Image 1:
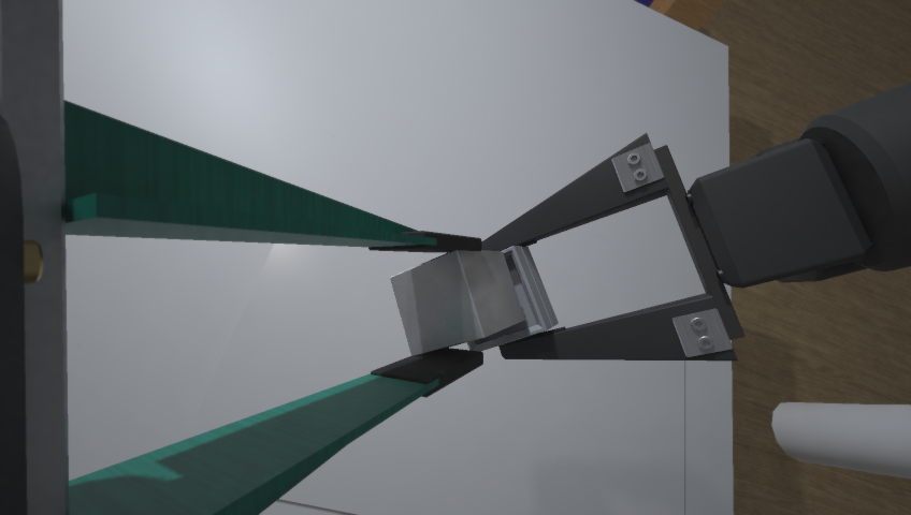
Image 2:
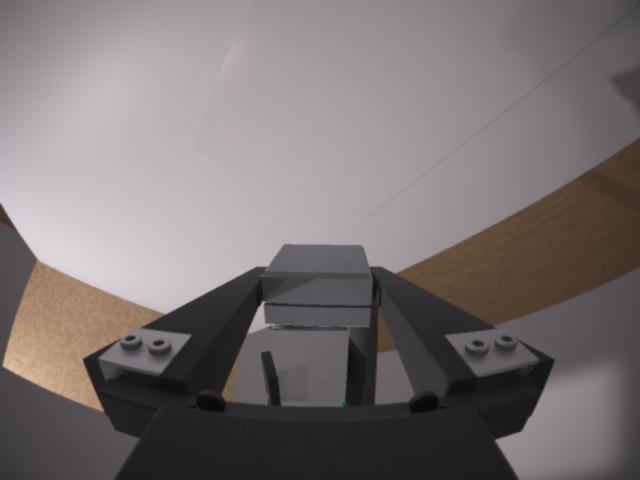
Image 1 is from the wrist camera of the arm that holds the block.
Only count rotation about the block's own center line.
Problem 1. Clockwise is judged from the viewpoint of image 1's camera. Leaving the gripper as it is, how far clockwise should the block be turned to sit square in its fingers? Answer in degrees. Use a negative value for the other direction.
+18.4

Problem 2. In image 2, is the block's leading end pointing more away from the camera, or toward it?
Toward

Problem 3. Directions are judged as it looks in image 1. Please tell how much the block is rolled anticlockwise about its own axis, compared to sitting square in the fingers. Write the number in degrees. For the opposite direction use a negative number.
+18.4

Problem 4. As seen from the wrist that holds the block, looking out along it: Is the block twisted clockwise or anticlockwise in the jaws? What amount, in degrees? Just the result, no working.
18.4° anticlockwise
